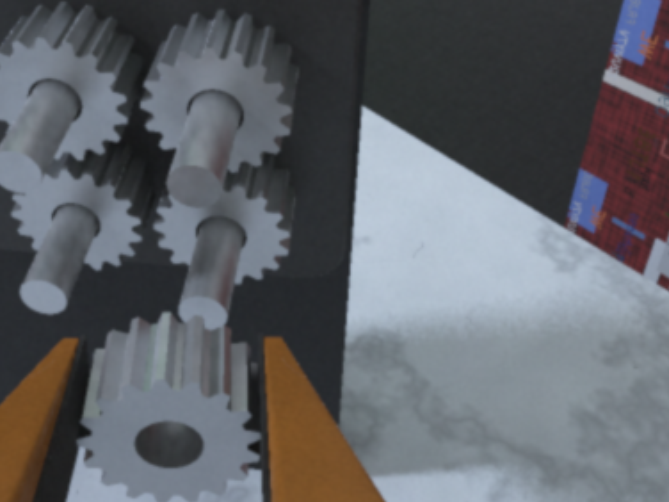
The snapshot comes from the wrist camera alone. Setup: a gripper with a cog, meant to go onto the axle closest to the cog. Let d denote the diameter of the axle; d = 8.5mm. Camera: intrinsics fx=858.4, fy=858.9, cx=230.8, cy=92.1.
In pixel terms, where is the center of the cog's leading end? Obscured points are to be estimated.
(174, 375)

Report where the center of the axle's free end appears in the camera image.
(202, 313)

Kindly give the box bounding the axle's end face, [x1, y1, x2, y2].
[178, 296, 227, 330]

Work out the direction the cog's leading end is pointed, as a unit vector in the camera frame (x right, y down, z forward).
[0.01, -0.48, 0.87]

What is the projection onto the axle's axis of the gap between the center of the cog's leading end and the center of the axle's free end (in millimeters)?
15 mm

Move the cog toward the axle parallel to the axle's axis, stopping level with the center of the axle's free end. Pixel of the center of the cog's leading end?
(193, 299)

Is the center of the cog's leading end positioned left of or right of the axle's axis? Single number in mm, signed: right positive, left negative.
-2

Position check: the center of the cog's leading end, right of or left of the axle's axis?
left

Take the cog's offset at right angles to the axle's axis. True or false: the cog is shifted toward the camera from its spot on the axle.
True

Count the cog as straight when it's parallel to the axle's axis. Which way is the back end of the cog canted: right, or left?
It's canted right.

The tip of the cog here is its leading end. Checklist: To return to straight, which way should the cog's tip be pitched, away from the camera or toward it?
The tip should be pitched 7° toward the camera.
